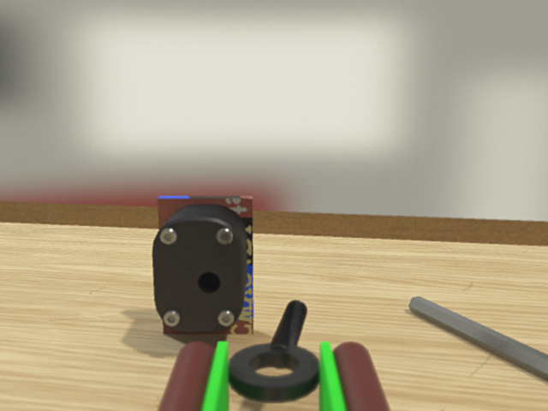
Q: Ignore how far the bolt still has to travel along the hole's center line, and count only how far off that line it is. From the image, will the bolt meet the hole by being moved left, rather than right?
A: Yes
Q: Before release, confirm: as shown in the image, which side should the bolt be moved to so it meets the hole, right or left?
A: Left
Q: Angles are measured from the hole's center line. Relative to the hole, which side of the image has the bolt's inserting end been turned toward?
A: Right
